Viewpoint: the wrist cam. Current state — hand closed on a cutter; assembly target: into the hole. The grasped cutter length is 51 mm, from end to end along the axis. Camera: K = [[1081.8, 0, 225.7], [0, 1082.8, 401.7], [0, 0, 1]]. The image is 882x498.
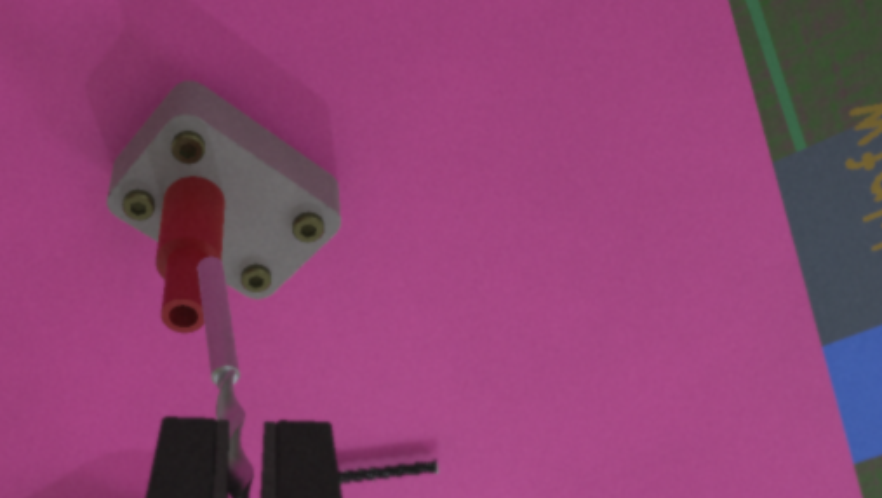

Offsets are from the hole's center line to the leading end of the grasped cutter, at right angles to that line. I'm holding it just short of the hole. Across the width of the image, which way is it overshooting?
To the right.

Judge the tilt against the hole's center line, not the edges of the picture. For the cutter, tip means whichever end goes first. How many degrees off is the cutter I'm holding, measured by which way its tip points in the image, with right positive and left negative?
-7°

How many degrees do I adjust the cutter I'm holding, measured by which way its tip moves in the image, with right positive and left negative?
7°

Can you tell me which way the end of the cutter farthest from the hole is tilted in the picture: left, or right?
Right

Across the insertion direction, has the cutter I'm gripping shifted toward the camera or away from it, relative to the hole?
It has shifted toward the camera.

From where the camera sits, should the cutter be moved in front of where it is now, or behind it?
behind

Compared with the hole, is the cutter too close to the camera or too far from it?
Too close
